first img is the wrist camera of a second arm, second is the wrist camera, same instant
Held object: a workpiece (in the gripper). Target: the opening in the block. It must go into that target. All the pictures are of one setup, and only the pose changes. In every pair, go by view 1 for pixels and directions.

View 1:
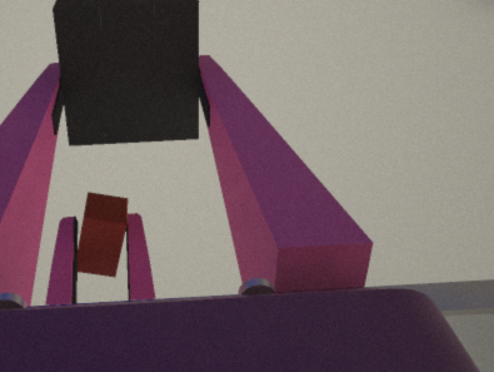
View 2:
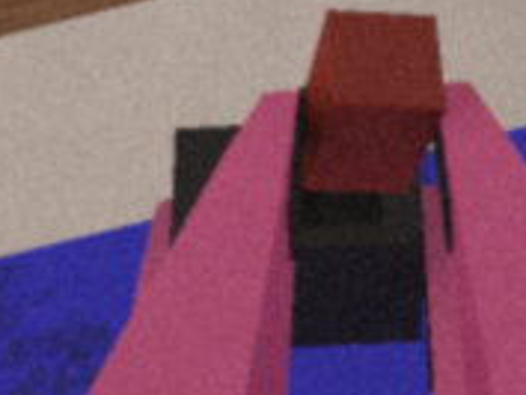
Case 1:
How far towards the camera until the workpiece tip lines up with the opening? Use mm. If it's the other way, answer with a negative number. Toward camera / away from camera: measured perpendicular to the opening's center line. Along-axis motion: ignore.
-8.0
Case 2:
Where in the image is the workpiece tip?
(106, 207)
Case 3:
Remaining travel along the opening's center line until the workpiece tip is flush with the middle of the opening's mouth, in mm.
26.3 mm

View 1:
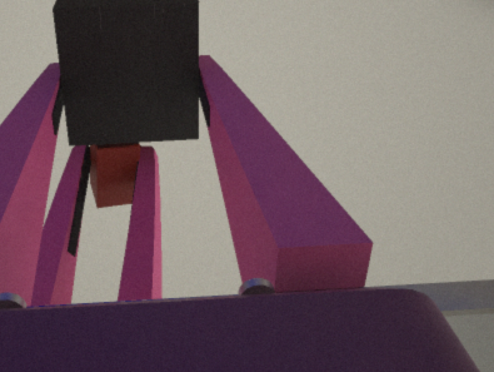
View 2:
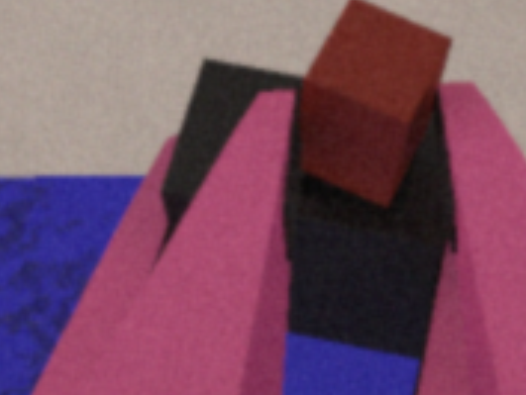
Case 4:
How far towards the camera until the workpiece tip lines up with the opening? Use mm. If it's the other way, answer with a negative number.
-0.1
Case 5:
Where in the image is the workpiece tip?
(114, 135)
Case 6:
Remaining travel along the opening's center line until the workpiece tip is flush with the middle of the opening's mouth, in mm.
3.5 mm

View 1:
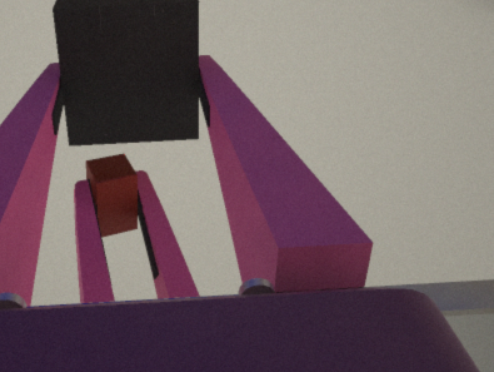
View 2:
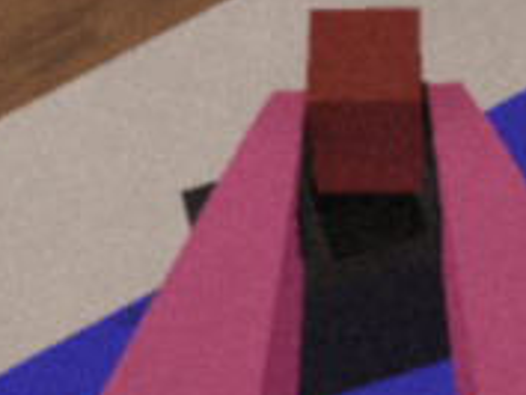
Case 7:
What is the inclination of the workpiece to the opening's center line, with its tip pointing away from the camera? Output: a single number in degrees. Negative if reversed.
0.1
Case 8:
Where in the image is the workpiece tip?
(111, 167)
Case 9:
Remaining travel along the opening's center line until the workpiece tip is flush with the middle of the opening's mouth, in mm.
15.8 mm
